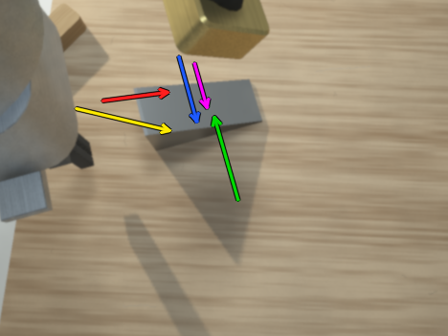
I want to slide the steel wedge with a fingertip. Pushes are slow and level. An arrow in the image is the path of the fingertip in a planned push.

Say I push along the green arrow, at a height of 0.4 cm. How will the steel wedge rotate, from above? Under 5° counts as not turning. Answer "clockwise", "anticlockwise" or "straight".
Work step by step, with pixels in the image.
The push goes from (238, 199) to (214, 117).
In the image, it goes mostly up.
The center of mass is at (186, 113). Projected to the push's height, it's at (188, 117).
The push's line passes right of the center of mass.
Pushing up, right of the center of mass, turns it counterclockwise.
Answer: anticlockwise
